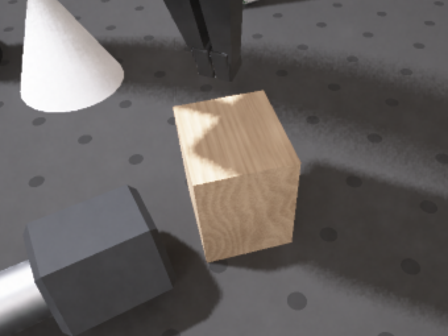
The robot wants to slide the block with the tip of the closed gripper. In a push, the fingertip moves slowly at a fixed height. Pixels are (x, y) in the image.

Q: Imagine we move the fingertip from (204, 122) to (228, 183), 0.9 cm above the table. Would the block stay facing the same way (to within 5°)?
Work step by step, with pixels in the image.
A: In the image, it goes mostly down.
The center of mass is at (234, 177). Projected to the push's height, it's at (236, 202).
The push's line passes through the center of mass.
Pushing down, through the center of mass, slides it with almost no turn.
Answer: Yes.
